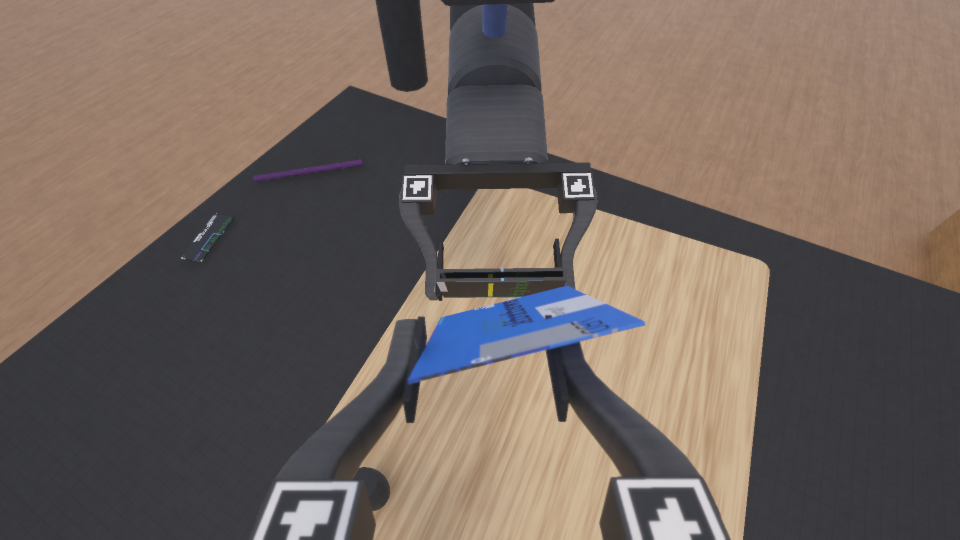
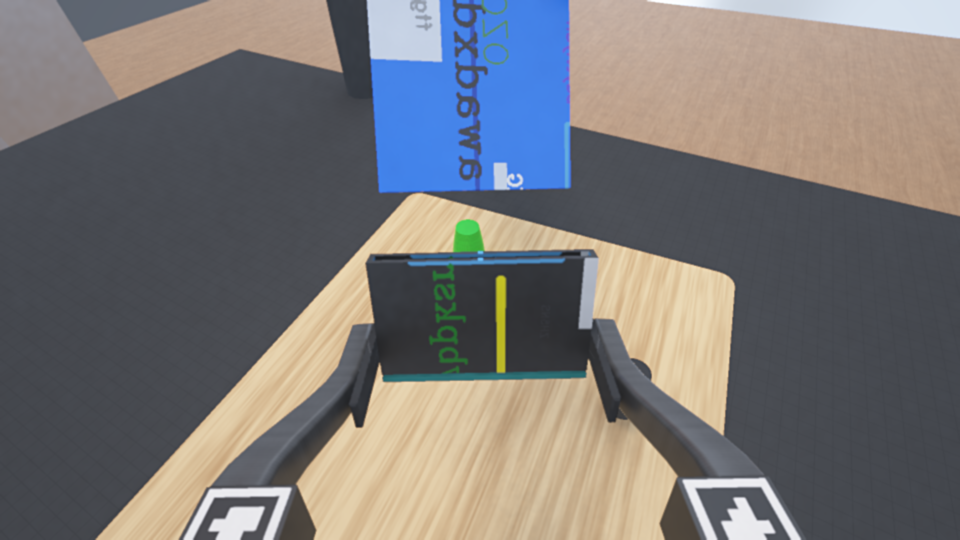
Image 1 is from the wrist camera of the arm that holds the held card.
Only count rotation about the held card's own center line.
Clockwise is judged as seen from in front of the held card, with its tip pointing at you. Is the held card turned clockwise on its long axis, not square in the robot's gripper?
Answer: Yes
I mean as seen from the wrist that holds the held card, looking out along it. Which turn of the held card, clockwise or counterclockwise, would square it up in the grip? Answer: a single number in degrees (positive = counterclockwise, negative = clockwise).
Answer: -13
